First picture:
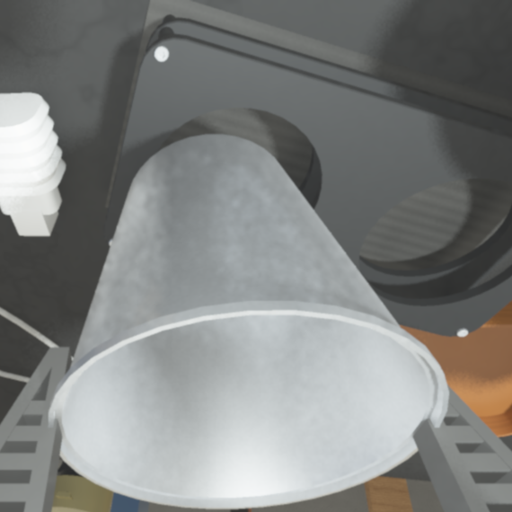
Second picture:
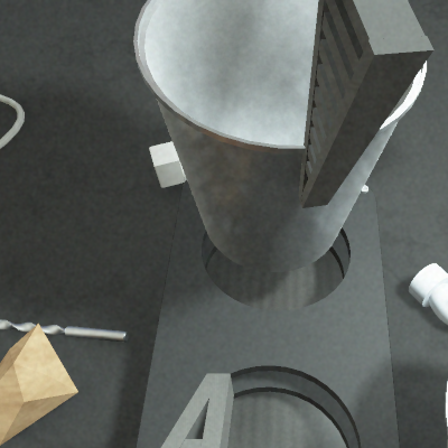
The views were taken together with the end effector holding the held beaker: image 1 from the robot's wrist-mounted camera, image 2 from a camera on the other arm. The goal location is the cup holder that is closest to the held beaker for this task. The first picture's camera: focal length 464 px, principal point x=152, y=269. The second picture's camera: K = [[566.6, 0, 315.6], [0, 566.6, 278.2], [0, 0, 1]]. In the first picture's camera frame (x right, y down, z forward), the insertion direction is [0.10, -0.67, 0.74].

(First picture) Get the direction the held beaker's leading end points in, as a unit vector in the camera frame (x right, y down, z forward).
[0.00, -0.69, 0.73]

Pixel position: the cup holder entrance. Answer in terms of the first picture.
x=232, y=191

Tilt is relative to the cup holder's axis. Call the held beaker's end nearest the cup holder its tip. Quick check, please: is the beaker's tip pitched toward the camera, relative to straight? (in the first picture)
Yes

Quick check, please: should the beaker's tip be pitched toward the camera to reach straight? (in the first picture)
No

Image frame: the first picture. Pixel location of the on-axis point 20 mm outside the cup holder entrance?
x=233, y=224

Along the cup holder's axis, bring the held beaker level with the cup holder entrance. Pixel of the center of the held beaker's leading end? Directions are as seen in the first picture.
x=207, y=190

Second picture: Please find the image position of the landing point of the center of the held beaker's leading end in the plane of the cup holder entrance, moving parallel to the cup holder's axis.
x=271, y=231

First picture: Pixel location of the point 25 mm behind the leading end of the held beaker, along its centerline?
x=214, y=258

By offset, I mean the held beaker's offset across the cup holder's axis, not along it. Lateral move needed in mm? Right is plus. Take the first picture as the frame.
9 mm

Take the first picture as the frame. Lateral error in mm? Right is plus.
-9 mm

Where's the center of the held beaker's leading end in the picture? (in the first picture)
x=207, y=208

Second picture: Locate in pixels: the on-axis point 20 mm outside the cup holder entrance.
x=279, y=215

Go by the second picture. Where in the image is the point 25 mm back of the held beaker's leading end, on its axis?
x=275, y=172

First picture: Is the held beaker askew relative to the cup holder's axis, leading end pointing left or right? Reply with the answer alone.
left

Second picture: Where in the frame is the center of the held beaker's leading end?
x=272, y=213

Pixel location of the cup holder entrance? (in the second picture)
x=276, y=247
